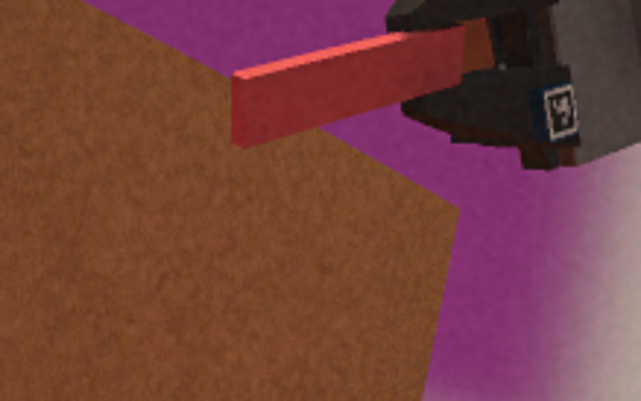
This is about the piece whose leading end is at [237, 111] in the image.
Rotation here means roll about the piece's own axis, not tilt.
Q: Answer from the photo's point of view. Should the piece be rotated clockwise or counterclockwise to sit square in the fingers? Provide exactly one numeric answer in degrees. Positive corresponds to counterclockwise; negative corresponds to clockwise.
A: 19

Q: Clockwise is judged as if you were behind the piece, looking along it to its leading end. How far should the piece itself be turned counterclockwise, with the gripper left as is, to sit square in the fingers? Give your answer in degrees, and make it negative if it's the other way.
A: -19

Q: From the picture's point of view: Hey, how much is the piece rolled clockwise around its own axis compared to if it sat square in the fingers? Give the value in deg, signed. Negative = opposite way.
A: 19

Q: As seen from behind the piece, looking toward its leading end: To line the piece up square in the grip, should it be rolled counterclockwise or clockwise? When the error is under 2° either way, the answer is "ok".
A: clockwise
